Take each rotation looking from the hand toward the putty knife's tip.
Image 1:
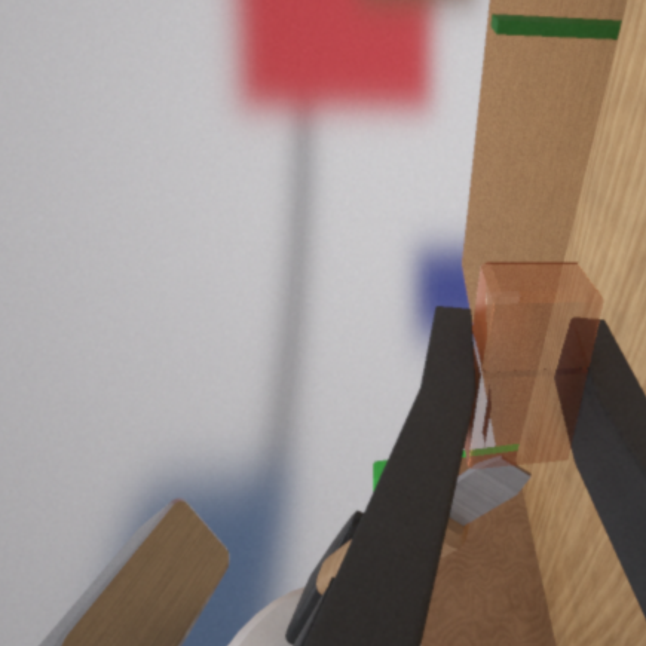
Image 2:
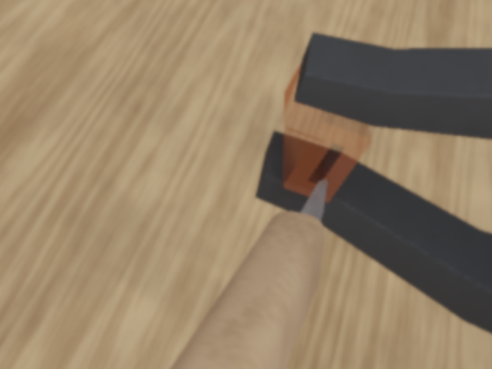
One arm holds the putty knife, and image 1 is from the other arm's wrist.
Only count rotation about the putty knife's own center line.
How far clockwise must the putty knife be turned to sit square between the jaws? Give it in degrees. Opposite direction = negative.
-4.3
